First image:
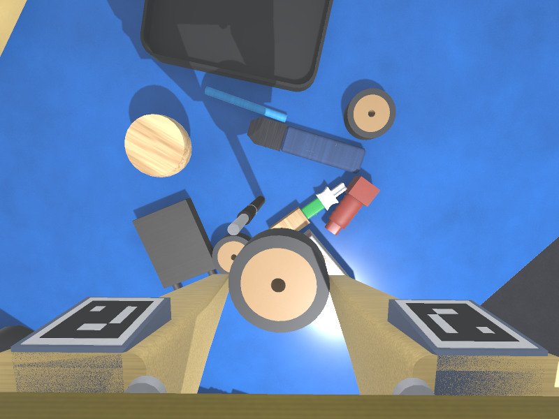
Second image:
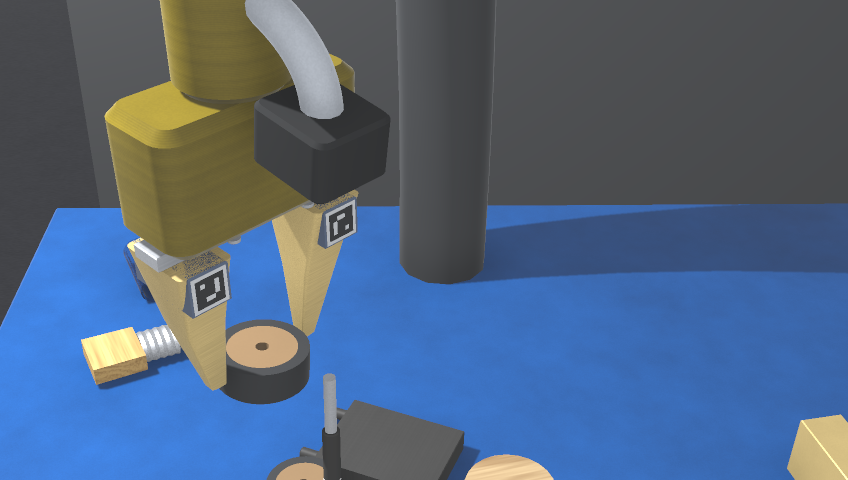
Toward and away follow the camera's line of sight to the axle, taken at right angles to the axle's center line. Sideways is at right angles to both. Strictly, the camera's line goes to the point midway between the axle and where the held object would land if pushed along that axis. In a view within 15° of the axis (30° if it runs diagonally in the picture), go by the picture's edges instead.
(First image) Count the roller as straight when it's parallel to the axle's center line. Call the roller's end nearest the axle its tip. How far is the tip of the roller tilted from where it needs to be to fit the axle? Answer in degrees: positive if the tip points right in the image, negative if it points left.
+3.2°

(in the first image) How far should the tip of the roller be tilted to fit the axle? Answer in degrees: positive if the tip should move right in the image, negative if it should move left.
-3.2°

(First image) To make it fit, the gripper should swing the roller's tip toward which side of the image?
Left

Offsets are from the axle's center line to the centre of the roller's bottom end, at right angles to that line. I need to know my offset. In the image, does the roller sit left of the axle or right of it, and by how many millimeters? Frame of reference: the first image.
Right of it, 25.9 mm

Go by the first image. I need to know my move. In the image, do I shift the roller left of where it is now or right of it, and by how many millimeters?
Left of it, 25.9 mm

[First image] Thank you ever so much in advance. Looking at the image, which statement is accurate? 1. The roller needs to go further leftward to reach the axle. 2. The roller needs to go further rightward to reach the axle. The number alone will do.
1

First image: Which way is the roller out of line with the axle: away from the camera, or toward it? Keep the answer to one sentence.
It is out of line away from the camera.

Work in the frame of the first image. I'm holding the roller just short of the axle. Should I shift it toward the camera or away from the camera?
I should shift it toward the camera.
